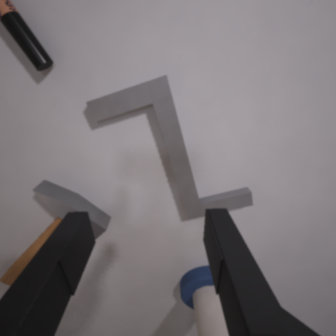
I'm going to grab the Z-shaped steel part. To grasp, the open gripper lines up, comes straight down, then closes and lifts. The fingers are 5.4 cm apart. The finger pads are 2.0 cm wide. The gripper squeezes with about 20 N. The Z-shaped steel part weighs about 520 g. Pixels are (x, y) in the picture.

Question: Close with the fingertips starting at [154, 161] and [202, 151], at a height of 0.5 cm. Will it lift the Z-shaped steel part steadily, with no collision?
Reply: Yes.
